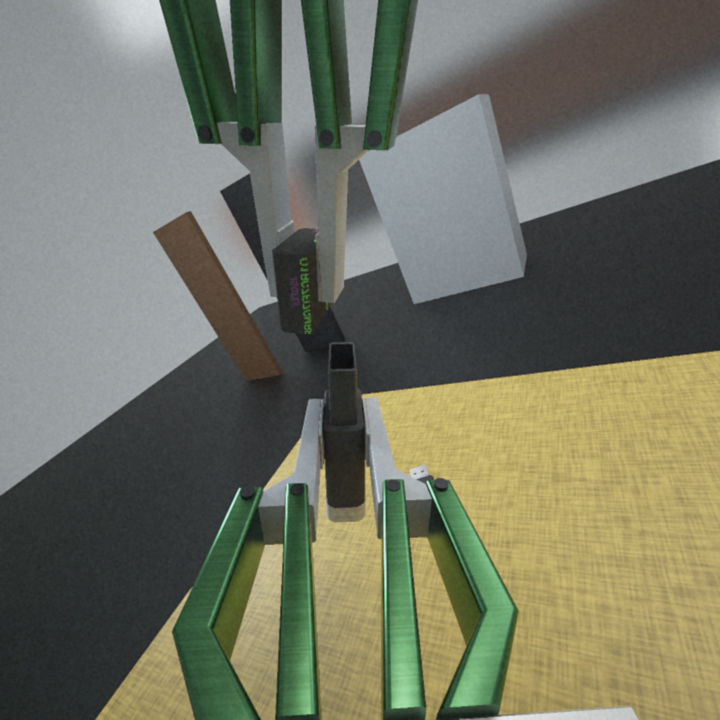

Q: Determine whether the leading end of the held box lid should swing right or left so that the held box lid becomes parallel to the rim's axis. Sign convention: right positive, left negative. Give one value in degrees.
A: 0.3

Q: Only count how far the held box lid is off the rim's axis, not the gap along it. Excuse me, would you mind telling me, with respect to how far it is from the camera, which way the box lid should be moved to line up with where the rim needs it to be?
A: Nearer the camera

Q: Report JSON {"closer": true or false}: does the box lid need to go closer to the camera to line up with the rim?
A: {"closer": true}

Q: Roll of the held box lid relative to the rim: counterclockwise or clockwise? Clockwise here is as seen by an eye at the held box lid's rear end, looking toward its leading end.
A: Clockwise

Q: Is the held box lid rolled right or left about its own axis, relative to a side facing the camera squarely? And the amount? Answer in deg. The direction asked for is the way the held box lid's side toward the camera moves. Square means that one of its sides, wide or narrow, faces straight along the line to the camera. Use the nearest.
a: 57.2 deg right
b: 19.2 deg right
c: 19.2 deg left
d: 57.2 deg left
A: c

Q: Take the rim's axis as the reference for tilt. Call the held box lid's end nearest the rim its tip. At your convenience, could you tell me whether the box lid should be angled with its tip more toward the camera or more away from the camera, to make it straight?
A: Toward

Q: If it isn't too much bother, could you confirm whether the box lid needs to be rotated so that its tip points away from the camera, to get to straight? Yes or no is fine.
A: No

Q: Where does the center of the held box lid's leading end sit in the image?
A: (308, 314)

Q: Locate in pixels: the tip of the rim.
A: (342, 355)

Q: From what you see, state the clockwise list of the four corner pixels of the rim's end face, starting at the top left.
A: (329, 342), (353, 342), (357, 370), (327, 371)

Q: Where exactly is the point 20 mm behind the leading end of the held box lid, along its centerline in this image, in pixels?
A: (305, 270)

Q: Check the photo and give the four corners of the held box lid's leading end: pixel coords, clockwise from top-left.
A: (305, 296), (333, 299), (312, 335), (278, 331)

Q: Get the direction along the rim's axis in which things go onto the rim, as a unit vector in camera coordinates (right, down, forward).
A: [0.01, 0.92, 0.39]

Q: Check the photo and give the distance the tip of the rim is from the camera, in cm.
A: 15.8 cm

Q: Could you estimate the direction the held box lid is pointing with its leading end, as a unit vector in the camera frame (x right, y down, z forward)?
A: [-0.02, 0.83, 0.55]

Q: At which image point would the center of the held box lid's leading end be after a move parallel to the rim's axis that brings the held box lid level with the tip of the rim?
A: (310, 344)
